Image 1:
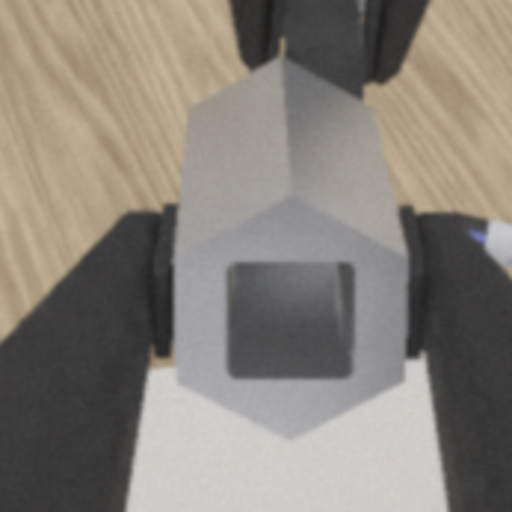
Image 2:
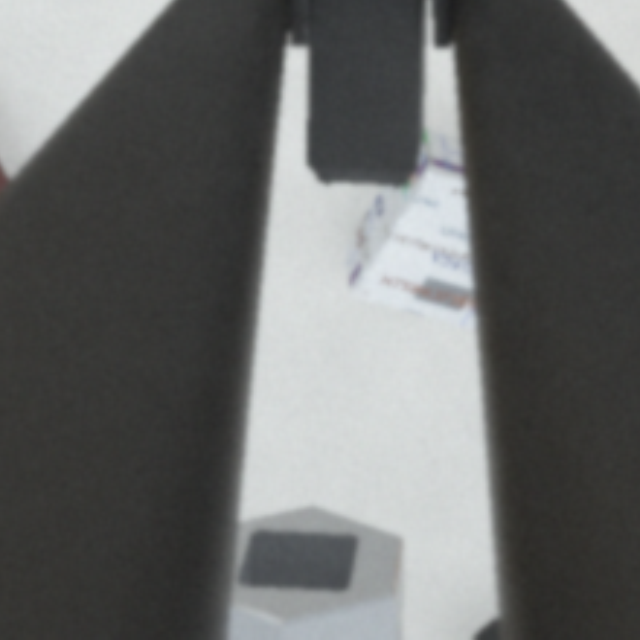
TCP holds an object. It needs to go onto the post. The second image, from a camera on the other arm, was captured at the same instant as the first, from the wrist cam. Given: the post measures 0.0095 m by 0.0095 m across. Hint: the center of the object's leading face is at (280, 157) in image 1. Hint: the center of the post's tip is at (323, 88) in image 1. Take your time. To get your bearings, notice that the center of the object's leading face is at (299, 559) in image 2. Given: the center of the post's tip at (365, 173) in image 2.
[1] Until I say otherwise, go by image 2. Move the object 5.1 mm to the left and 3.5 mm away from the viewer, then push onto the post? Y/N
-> No. That move goes the wrong way. Tilt the object's back end 2.3 degrees away from the viewer, pivoting on its leading end. Move the object 5.1 mm to the right and 3.5 mm away from the viewer. Then push it straight on.
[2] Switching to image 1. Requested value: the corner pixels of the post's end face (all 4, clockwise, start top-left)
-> (290, 56), (358, 56), (356, 120), (289, 120)
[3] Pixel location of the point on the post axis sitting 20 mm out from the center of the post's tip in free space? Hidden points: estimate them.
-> (326, 145)
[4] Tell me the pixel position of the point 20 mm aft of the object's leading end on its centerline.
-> (284, 225)
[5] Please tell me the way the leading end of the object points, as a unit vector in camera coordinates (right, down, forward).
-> [-0.02, -0.33, 0.94]
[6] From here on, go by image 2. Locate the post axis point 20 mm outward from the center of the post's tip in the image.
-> (360, 386)
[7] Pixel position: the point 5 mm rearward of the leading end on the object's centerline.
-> (299, 611)
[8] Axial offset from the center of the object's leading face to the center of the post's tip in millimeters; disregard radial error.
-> 35.1 mm
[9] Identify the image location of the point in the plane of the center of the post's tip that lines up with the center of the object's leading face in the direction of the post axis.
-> (305, 186)
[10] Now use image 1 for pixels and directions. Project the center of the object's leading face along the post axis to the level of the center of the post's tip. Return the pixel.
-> (282, 55)
